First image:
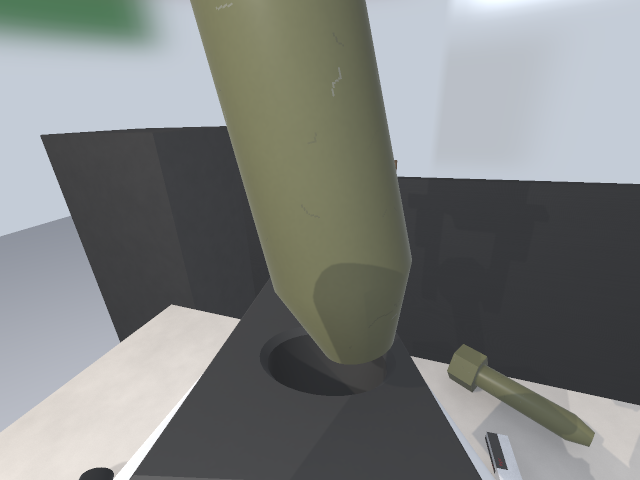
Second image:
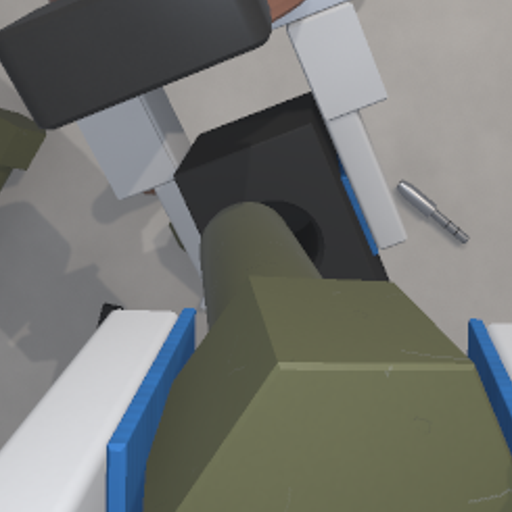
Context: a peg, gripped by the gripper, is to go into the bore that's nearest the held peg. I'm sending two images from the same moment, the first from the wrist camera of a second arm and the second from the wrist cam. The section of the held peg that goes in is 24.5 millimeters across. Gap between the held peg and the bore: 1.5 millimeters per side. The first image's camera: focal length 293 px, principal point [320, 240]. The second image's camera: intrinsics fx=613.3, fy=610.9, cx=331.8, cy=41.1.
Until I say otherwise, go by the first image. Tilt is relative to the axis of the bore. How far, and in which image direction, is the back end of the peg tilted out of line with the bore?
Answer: 15° to the left

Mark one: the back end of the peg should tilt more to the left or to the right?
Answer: right

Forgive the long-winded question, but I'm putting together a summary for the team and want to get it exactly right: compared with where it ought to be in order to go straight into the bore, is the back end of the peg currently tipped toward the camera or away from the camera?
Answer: Toward

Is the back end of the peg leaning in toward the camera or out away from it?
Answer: toward

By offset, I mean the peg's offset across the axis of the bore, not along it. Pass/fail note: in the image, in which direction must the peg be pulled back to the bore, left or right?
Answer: Left

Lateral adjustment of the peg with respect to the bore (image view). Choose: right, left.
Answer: Left

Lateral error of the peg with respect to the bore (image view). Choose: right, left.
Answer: Right

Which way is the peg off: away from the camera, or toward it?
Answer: toward

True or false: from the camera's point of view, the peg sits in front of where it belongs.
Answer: True

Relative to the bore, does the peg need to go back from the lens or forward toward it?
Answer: Back from the lens, 11.6 mm.
